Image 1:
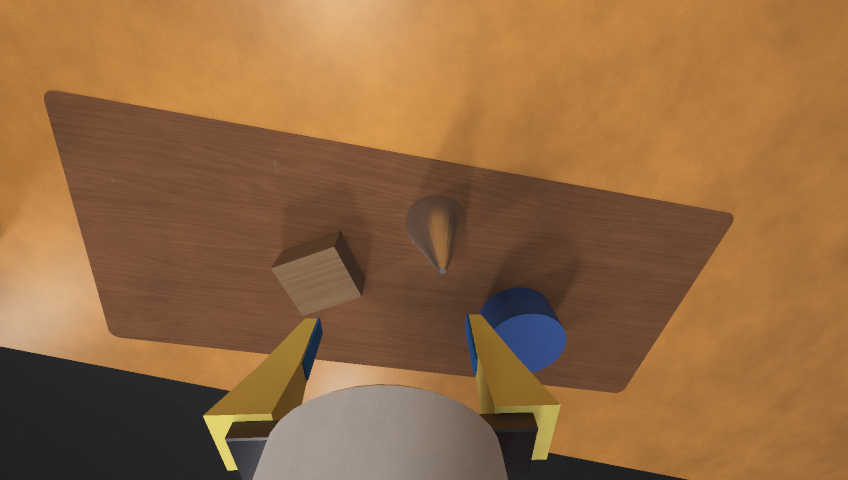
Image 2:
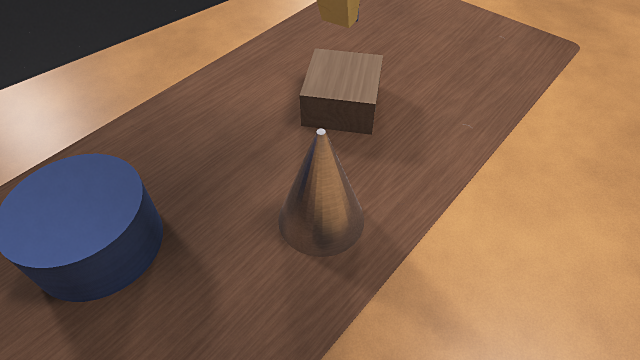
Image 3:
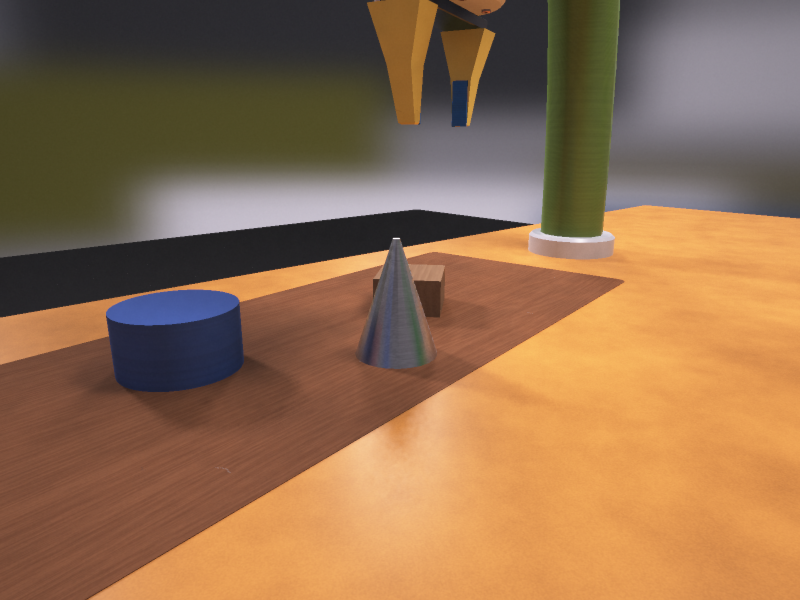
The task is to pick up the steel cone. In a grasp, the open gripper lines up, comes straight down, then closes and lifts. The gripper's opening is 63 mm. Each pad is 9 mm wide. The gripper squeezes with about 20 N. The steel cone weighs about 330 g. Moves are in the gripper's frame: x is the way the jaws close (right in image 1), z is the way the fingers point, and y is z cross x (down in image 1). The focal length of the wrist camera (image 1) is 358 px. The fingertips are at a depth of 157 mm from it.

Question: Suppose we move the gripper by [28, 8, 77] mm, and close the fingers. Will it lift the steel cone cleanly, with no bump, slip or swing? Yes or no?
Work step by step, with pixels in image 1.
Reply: Open fingertips: [394, 252] and [492, 250]
Their height above the table: 49 mm
Way in: clear.
The fingers overlap it by 17 mm from their tips.
Width at the pads: 15 mm
Once gripped, the pads press on it about 20° from head-on.
Weight: about 330 g
Center of mass: [437, 234], 3 mm horizontally from the middle of where it's gripped
The pads can hold that.
Answer: Yes
